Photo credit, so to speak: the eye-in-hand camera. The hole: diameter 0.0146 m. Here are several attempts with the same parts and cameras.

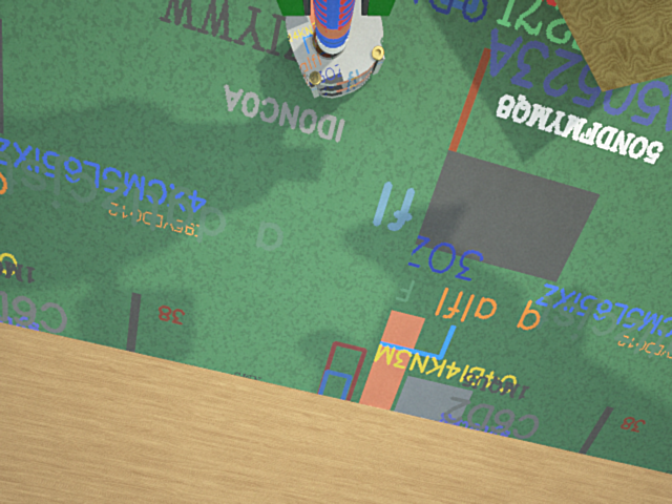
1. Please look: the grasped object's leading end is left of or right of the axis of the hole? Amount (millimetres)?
right, 1.8 mm
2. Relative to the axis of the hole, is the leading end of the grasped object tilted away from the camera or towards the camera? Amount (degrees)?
away, 2 deg
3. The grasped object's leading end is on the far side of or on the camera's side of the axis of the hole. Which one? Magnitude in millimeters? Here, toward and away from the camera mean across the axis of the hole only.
far side, 0.6 mm
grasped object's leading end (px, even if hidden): (332, 36)

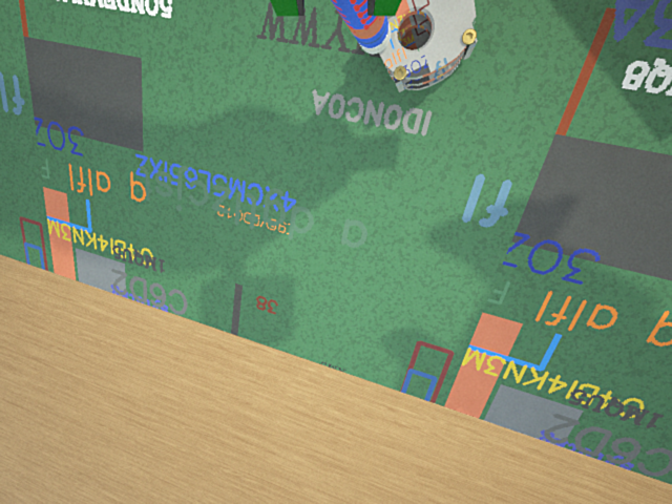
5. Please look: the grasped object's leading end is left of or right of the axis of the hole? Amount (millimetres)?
left, 16.1 mm
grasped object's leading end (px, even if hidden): (375, 36)

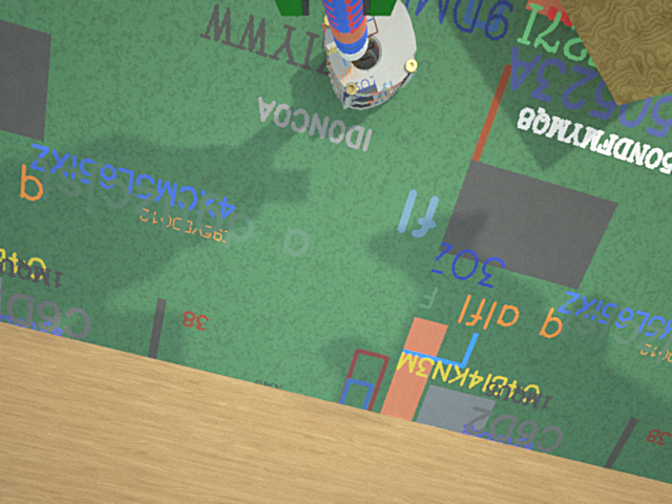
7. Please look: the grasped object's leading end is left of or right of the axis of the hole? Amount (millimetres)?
left, 6.3 mm
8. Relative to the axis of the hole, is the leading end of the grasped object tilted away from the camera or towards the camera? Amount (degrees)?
away, 4 deg
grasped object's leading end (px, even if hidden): (352, 43)

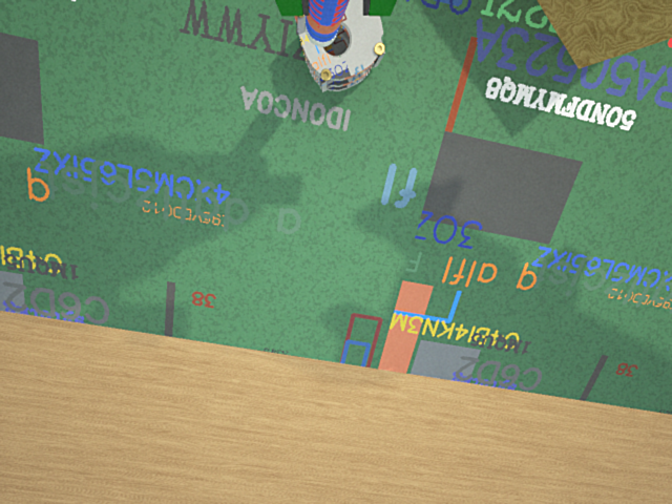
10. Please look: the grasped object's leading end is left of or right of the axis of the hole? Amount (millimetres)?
left, 6.8 mm
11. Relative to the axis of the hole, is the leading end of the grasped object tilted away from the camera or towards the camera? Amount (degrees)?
away, 4 deg
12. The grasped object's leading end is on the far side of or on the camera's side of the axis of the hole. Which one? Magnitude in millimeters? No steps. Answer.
camera's side, 3.4 mm
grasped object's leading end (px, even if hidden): (321, 29)
